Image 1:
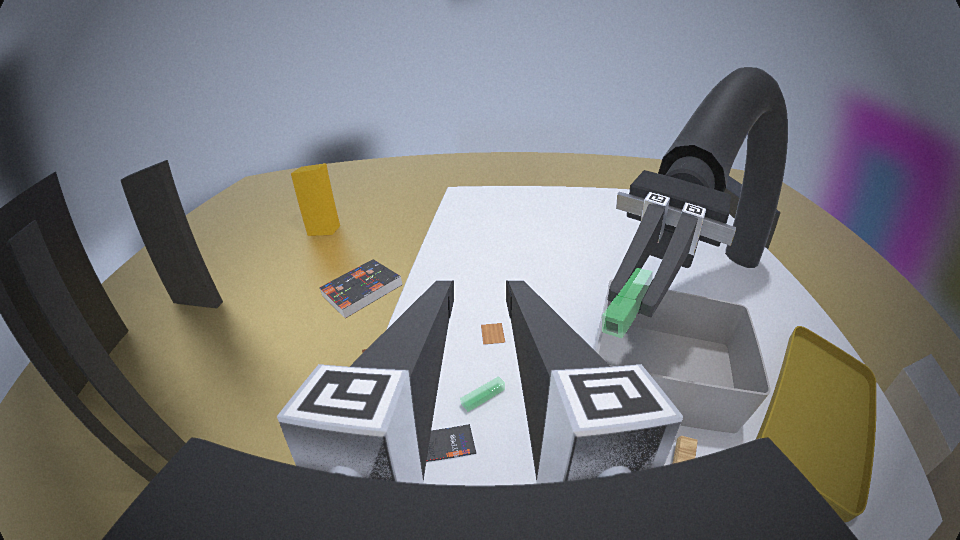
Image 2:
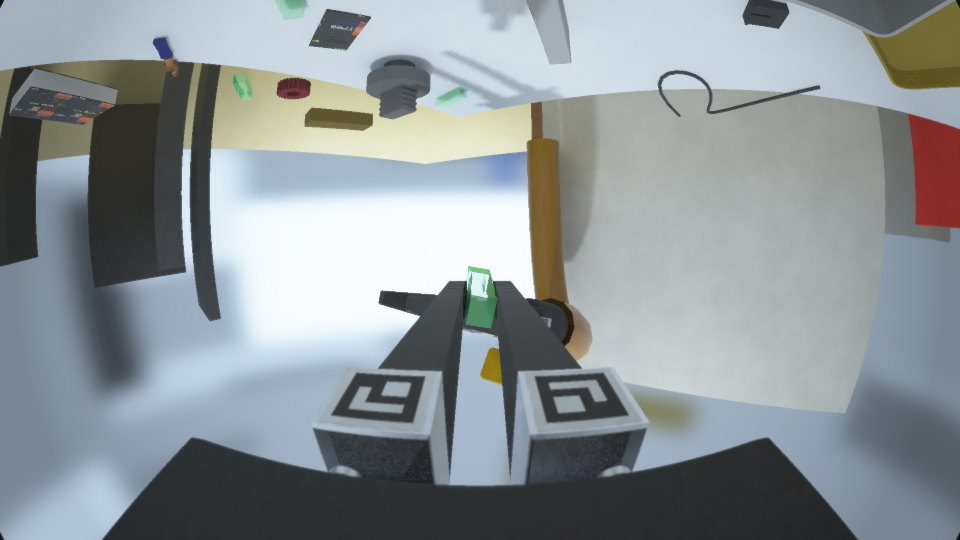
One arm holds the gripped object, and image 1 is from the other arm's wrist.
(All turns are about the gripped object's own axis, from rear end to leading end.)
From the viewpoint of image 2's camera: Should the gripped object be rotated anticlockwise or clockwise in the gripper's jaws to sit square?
anticlockwise

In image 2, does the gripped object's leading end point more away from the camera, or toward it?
away

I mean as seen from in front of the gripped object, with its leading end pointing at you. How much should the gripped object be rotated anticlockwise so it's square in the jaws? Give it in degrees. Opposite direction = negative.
-10.7

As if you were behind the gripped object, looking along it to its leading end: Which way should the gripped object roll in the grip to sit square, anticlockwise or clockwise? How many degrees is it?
10.7° anticlockwise
